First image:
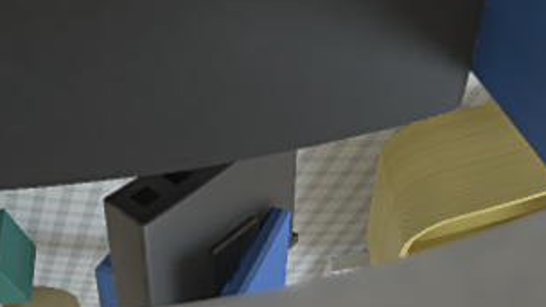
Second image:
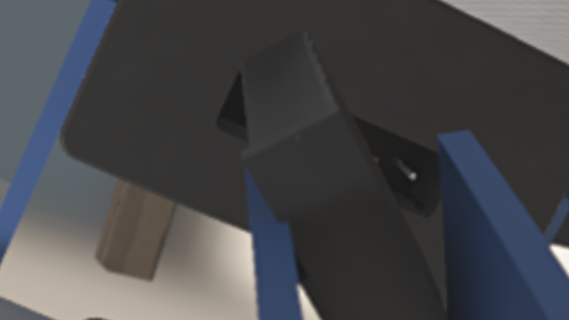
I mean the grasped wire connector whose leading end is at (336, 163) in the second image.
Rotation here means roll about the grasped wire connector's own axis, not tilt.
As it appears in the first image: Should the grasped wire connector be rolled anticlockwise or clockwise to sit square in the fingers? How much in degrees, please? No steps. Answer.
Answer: anticlockwise, 20°
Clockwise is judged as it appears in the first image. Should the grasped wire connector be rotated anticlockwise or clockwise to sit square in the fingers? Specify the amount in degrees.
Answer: anticlockwise, 20°
